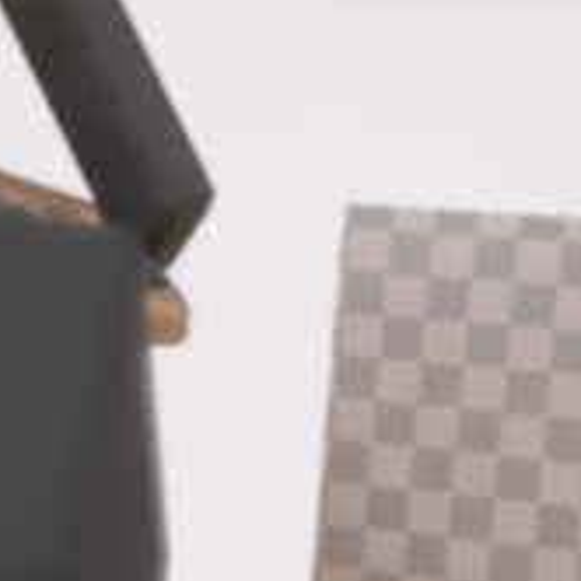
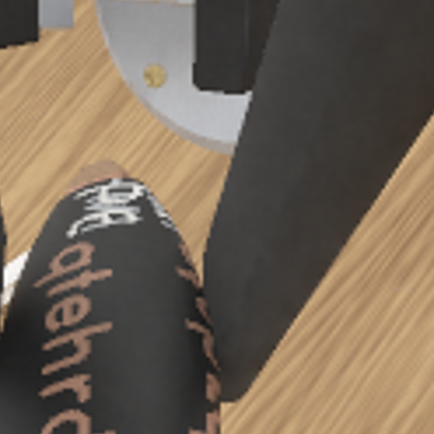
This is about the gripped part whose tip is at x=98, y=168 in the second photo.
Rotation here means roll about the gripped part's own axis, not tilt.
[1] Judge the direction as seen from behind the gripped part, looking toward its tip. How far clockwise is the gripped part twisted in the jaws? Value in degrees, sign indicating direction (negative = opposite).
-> -27.1
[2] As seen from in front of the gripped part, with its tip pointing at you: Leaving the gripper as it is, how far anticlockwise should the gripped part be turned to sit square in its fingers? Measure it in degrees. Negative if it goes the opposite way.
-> +27.1
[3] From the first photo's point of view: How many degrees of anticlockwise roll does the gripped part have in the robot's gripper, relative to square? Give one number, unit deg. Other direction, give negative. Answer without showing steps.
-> -27.1
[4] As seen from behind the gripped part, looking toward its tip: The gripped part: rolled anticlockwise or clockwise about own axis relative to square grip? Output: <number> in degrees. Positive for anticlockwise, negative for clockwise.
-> +27.1
